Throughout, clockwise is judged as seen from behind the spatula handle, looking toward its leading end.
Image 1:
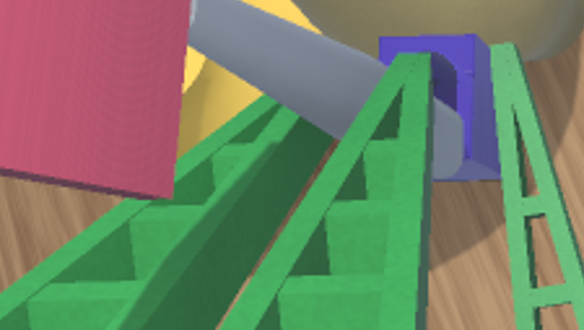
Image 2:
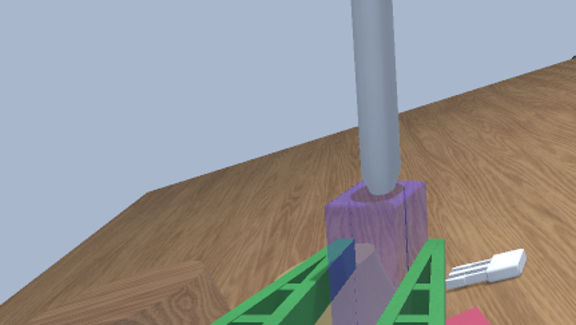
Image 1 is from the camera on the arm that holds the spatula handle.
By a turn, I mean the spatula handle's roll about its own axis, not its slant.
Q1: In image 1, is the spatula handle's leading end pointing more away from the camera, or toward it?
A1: away
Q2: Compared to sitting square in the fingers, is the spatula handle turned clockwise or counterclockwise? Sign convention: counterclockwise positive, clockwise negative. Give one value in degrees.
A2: 0.0
